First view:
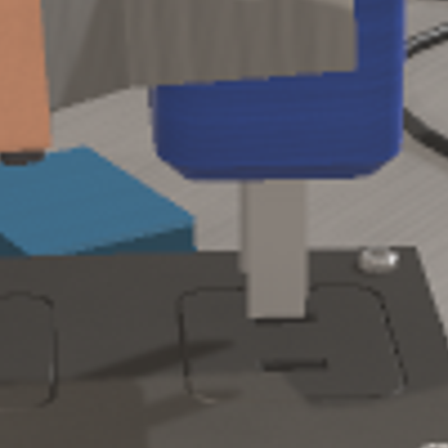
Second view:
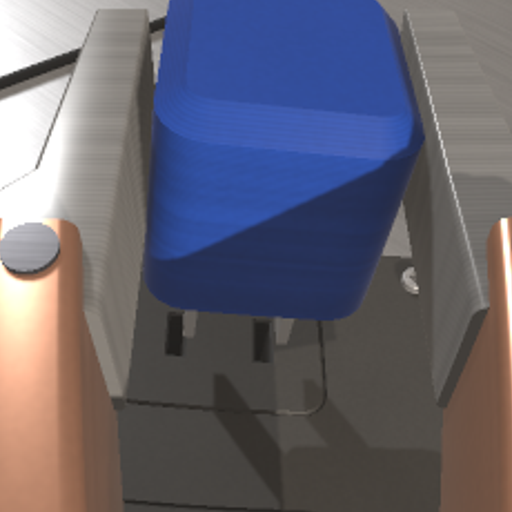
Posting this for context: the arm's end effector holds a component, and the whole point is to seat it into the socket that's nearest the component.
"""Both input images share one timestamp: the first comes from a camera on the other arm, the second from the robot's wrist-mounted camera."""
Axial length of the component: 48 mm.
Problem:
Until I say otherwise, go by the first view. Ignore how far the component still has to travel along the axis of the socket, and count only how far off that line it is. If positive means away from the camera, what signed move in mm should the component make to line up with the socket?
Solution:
+1.6 mm

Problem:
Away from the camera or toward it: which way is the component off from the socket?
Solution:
toward

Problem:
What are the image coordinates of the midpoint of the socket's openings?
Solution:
[288, 341]

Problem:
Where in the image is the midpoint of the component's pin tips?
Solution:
[271, 293]

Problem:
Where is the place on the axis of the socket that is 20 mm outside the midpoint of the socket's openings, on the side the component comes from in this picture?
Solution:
[289, 180]

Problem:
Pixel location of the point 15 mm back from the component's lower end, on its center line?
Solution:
[272, 171]

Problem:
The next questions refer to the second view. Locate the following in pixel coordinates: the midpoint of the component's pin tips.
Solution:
[234, 323]

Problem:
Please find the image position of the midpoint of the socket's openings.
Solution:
[219, 337]

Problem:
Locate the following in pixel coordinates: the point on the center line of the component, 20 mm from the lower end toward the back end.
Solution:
[254, 228]

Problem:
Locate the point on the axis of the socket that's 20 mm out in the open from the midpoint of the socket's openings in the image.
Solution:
[236, 250]

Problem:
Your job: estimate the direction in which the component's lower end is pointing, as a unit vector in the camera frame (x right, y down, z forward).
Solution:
[-0.13, 0.76, 0.63]

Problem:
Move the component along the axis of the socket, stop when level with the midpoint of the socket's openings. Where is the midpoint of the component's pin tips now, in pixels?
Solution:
[229, 349]

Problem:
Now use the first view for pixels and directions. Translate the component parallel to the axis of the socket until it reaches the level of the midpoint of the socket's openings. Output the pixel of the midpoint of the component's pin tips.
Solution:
[271, 346]
